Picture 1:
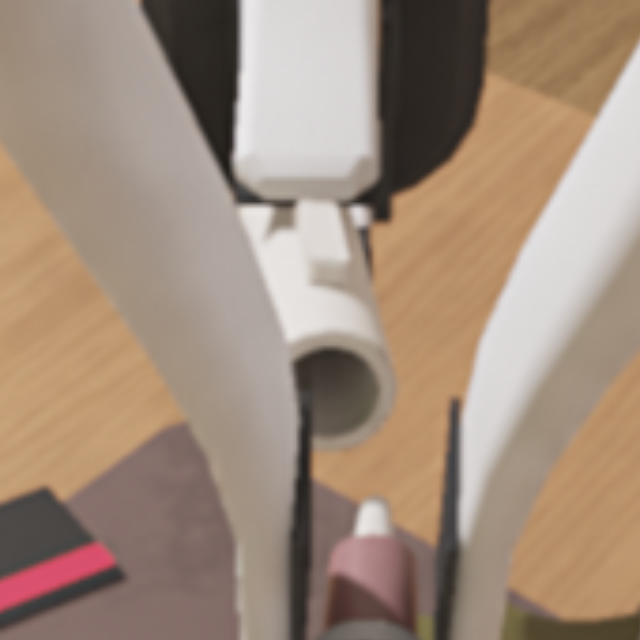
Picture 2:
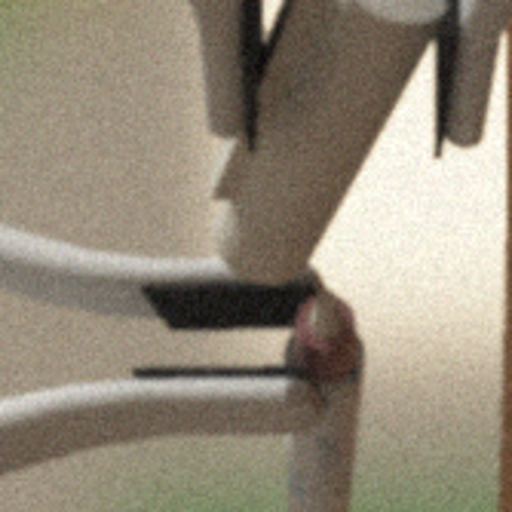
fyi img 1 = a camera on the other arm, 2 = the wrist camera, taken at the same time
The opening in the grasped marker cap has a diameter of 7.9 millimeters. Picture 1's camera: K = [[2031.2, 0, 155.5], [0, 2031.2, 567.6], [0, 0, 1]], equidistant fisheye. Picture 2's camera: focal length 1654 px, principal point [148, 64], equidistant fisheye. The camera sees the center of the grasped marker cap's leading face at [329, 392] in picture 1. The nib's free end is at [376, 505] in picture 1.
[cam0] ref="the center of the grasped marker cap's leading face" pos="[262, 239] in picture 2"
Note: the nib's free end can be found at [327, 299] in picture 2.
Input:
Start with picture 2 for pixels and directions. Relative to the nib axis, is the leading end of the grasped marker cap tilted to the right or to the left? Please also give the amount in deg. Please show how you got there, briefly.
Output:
Leading end at [262, 239]
30 mm back along its center line: [346, 71]
If it were straight, that would be at [254, 95]
The difference has a component of 92.4 px to the right
At about 11.47 px/mm, that's 92.4 / 11.47 = 8.1 mm
Its back end leans asin(8.1 / 30) = 16° that way, so its leading end points to the left
Final answer: 16 deg left
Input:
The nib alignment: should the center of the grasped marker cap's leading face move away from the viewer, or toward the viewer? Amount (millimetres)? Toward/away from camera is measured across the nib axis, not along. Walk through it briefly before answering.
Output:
Picture 2: leading end at [262, 239], nib at [327, 299]
Picture 1: leading end at [329, 392], nib at [376, 505]
Let g be the gap along the axis, d the offset away from picture 2's camera, and s the offset to the right in picture 2
s ≈ -6.6 mm
In picture 2 it looks 5.8 mm out along the axis: 0.38 g + 0.92 d + 0.05 s = 5.8
In picture 1 it looks 8.6 mm out along the axis: 0.68 g + 0.05 d - 0.73 s = 8.6
Solving: g = 5.2 mm, d = 4.5 mm
Final answer: 4.5 mm toward
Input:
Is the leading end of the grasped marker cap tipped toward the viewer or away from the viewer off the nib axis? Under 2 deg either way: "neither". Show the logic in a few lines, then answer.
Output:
Leading end at [262, 239]
30 mm back along its center line: [346, 71]
If it were straight, that would be at [254, 95]
The difference has a component of 29.6 px away from the viewer
At about 9.95 px/mm, that's 29.6 / 9.95 = 3.0 mm
Its back end leans asin(3.0 / 30) = 6° that way, so its leading end points toward the viewer
Final answer: Toward
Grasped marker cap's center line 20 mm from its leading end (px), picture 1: [311, 296]
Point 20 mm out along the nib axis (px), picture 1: [383, 345]
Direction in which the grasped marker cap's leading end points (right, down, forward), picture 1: [0.00, 0.49, -0.87]
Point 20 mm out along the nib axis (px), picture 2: [330, 217]
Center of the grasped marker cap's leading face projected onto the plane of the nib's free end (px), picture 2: [263, 260]
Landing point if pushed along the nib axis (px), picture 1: [325, 436]
